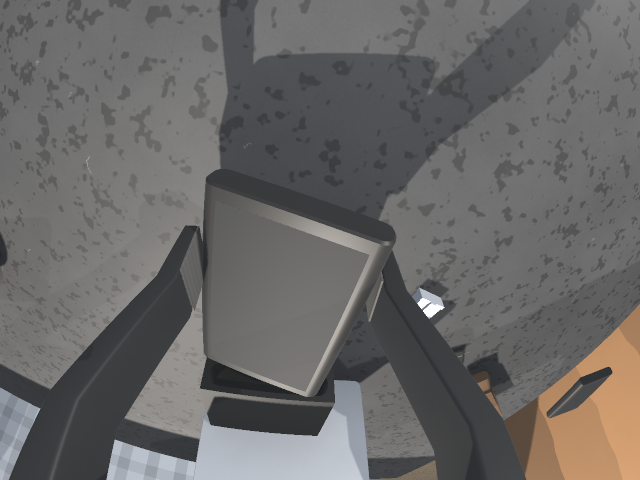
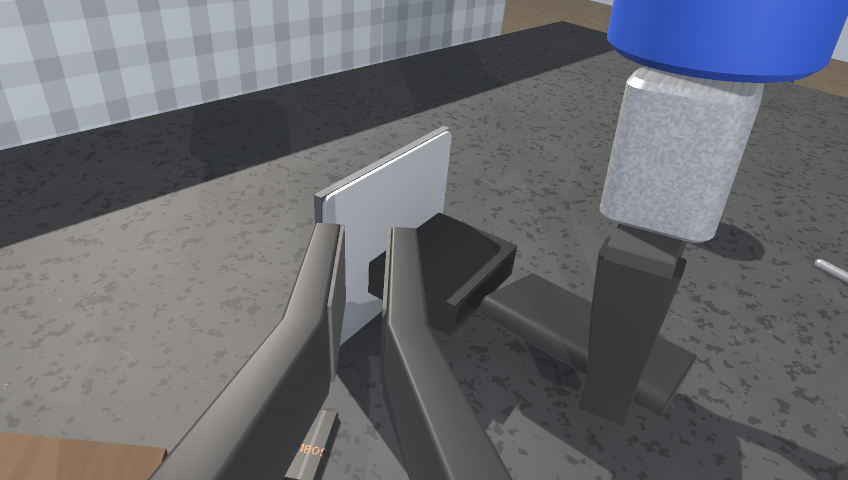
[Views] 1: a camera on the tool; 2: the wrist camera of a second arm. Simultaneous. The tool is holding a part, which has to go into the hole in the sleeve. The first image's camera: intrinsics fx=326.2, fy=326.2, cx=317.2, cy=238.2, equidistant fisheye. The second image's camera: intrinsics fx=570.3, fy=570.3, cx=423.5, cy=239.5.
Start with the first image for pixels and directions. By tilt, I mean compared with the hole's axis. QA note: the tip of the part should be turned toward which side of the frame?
Right
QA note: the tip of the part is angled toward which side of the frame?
Left
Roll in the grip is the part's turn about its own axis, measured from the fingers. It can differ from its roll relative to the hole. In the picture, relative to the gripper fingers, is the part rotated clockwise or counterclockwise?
It's rotated clockwise.
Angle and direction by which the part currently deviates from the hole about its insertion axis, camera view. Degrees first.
15° clockwise
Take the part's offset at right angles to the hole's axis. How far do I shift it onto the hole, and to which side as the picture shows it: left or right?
4 mm to the right
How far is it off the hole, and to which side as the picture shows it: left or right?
4 mm to the left
